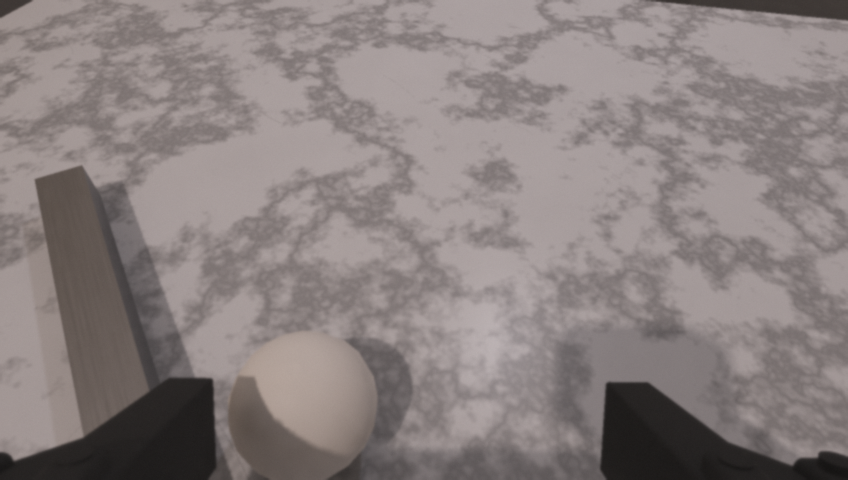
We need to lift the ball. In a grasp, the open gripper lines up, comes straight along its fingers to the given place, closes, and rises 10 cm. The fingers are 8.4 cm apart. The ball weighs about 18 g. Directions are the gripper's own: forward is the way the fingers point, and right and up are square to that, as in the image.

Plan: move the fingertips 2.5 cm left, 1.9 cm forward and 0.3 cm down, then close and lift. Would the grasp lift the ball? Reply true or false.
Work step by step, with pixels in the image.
Open fingertips: [146, 395] and [476, 398]
Their height above the table: 2.5 cm
Way in: clear.
The fingers overlap it by 1.4 cm from their tips.
Width at the pads: 3.6 cm
Once gripped, the pads press on it about 20° from head-on.
Weight: about 18 g
Center of mass: [305, 404]
The pads can hold that.
Answer: true

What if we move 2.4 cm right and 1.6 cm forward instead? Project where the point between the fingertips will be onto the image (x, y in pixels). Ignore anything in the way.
[507, 395]

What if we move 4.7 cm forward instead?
[411, 351]

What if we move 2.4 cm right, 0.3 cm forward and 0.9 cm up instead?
[518, 379]

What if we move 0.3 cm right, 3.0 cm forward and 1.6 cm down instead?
[420, 425]
